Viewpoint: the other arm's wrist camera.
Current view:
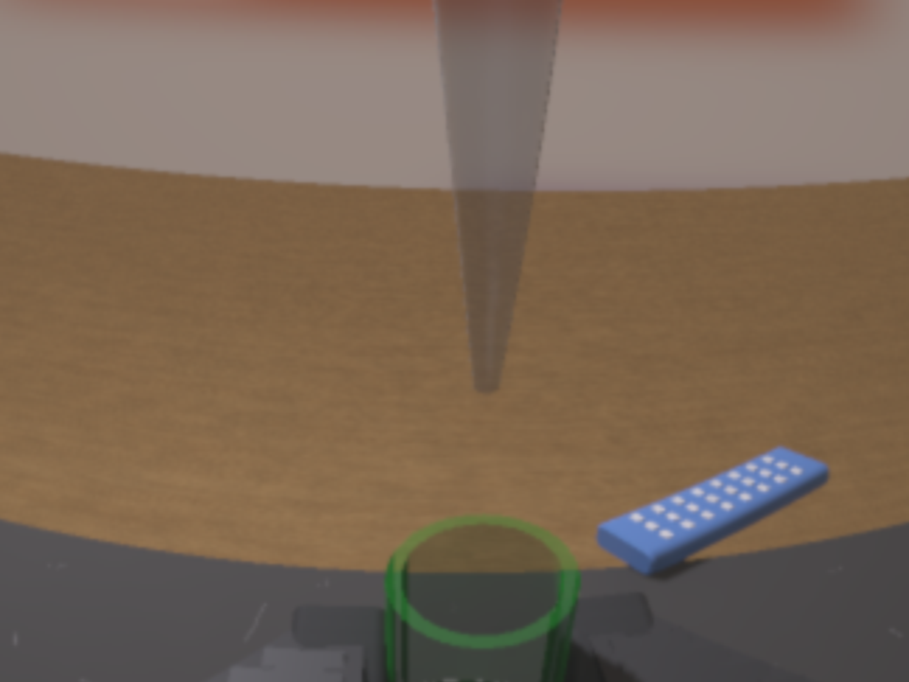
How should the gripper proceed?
Move the held piece 0.0018 m nearer to the camera. Then push it straight in.
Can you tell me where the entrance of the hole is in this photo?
(482, 576)
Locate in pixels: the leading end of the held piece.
(486, 386)
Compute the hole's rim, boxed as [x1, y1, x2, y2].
[400, 524, 564, 635]
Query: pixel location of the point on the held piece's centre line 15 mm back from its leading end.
(493, 208)
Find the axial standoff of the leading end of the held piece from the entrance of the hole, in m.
0.0198
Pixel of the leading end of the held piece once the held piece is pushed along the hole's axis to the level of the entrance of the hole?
(476, 562)
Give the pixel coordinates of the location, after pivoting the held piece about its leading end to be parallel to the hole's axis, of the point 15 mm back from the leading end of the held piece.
(492, 207)
